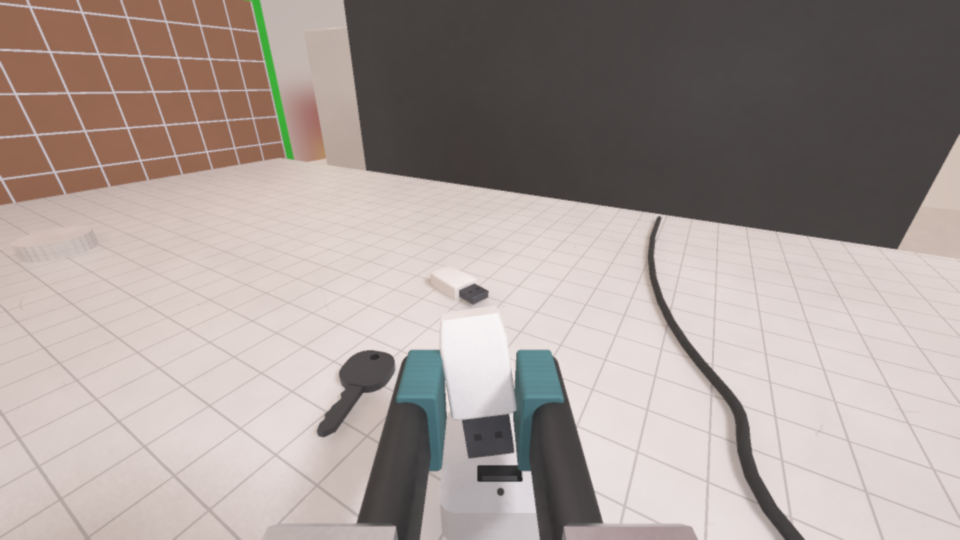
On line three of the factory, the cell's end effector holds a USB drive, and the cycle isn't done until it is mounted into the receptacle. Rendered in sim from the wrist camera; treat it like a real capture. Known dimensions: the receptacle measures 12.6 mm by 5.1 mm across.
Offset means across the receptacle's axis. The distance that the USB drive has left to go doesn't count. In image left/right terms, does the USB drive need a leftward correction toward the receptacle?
No

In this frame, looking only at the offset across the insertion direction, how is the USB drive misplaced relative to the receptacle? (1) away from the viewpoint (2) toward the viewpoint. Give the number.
2

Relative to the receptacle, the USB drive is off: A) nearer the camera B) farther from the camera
A

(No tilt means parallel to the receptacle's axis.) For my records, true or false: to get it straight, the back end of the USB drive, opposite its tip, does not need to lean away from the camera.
True

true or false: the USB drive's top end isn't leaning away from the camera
false

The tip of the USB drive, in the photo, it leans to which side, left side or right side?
right

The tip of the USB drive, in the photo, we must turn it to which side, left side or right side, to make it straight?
left

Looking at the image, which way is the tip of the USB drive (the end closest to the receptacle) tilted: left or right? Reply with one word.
right
